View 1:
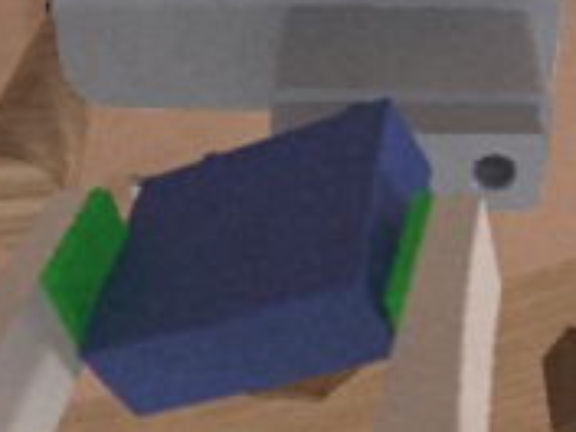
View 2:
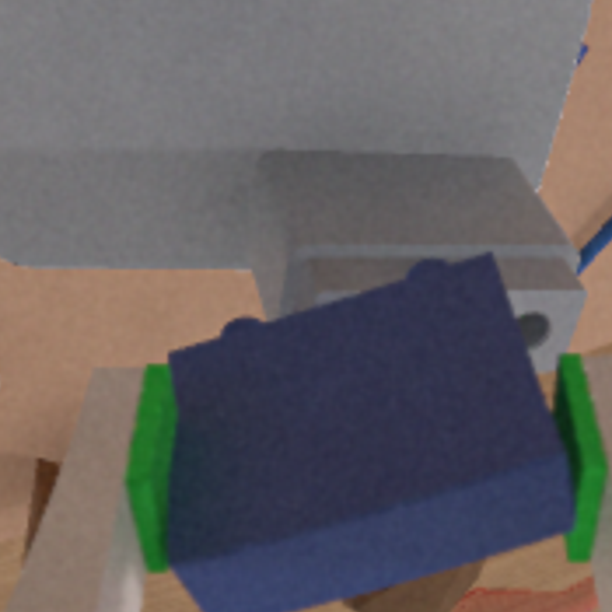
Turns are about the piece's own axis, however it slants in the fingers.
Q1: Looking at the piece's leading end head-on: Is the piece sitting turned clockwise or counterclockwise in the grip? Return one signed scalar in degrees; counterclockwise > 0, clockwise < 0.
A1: -15.5

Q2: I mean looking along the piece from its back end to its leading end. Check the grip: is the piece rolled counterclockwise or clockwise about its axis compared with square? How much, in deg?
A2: counterclockwise, 15.5 degrees

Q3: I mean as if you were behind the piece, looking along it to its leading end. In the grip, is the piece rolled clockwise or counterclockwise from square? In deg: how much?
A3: counterclockwise, 15.5 degrees

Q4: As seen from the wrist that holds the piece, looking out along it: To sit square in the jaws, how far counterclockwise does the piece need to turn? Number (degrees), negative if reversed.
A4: -15.5

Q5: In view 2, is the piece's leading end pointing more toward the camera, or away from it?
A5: away
